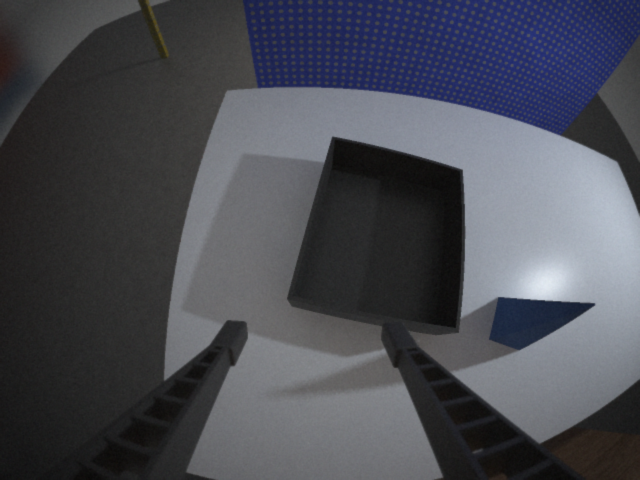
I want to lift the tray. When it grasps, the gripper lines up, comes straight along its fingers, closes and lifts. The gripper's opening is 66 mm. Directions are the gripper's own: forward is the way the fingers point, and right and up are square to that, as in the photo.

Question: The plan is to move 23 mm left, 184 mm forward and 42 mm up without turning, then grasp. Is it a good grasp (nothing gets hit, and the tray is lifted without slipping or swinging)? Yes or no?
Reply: Yes
